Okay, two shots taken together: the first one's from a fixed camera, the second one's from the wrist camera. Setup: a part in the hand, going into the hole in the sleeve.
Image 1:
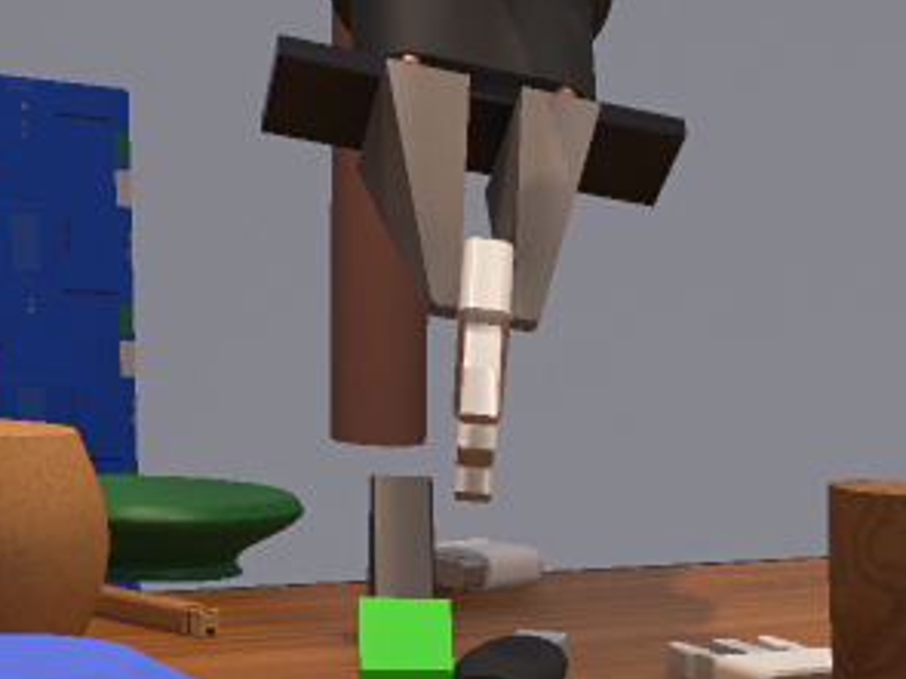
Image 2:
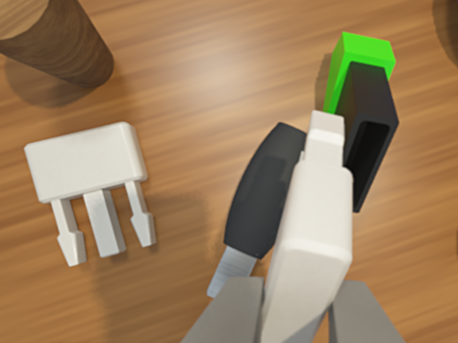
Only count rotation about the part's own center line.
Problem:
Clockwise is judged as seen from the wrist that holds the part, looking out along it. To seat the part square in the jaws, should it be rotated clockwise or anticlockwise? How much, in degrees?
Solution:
Anticlockwise, 10°
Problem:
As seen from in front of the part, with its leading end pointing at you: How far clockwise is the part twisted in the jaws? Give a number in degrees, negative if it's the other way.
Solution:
-10
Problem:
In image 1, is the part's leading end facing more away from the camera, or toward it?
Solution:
Toward
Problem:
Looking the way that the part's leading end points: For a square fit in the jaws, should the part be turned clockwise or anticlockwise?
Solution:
Anticlockwise
